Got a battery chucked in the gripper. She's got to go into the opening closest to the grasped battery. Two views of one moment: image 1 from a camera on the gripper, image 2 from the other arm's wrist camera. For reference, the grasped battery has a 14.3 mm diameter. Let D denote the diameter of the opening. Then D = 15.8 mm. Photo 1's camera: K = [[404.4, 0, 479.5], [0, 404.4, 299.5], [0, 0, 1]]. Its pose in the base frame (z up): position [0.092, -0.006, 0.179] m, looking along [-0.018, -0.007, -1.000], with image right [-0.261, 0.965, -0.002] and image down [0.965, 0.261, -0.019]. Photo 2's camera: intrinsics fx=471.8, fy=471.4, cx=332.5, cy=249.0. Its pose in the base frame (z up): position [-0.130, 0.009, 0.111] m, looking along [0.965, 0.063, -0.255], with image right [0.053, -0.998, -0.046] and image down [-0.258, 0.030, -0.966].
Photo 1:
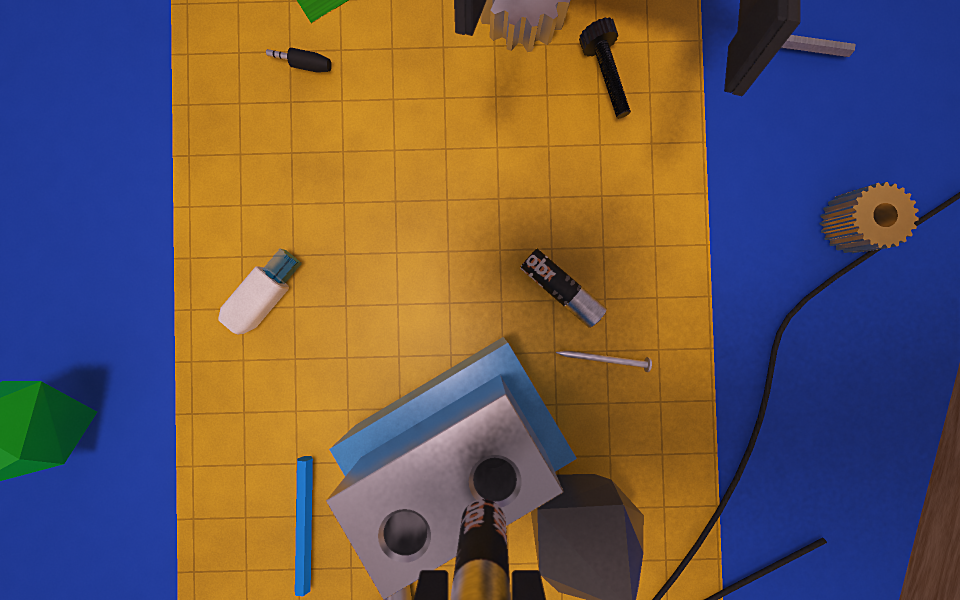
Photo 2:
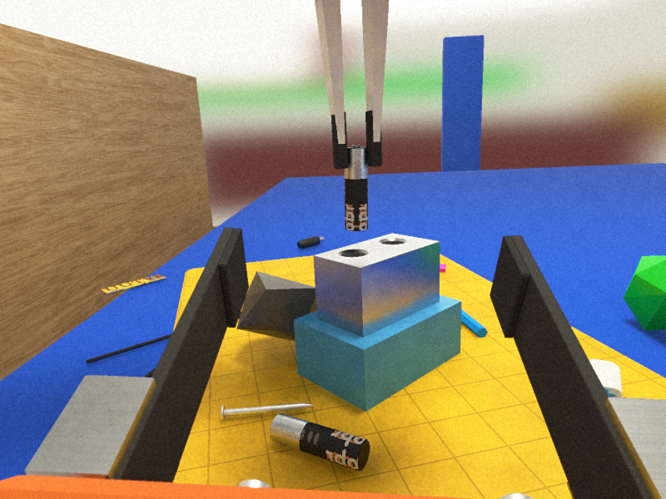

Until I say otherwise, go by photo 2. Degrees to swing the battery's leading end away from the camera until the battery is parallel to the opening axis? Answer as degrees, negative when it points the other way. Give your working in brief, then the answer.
If it were straight, the battery would be seen about 78° from end-on
It's seen about 78° from end-on
Its back end leans 78 - 78 = 0°
Answer: 0
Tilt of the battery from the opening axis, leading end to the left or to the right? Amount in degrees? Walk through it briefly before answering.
Leading end at (356, 228)
50 mm back along its center line: (355, 147)
If it were straight, that would be at (353, 147)
The difference has a component of 2.1 px to the right
At about 1.67 px/mm, that's 2.1 / 1.67 = 1.3 mm
Its back end leans asin(1.3 / 50) = 1° that way, so its leading end points to the left
Answer: left, 1 deg
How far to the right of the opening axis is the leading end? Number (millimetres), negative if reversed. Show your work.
Leading end at (356, 228), opening at (353, 253)
Gap along the axis ≈ 13.4 mm
Pushed straight in, it lands at (357, 249)
Its miss has a component of 3.8 px to the right
Scale that way ≈ 1.6 px/mm
Offset = 3.8 / 1.6 = 2.4 mm
Answer: 2.4
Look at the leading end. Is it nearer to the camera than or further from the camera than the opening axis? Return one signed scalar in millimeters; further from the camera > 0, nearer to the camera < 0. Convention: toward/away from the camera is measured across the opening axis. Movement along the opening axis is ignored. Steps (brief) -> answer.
Photo 2: leading end at (356, 228), opening at (353, 253)
Photo 1: leading end at (483, 520), opening at (495, 481)
Let g be the gap along the axis, d the offset away from photo 2's camera, and s the offset to the right in photo 2
s ≈ 2.4 mm
In photo 2 it looks 15.0 mm out along the axis: 0.96 g + 0.26 d = 15.0
In photo 1 it looks 11.3 mm out along the axis: 0.39 g + 0.87 d - 0.3 s = 11.3
Solving: g = 13.5 mm, d = 7.8 mm
Answer: 7.8
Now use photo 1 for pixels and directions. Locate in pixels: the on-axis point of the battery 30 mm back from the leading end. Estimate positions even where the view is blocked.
(481, 584)
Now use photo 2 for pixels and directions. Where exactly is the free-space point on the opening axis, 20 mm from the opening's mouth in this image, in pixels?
(352, 221)
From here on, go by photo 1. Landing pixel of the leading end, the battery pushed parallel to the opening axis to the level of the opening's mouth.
(483, 501)
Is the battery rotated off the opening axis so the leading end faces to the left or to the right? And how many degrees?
right, 1 deg
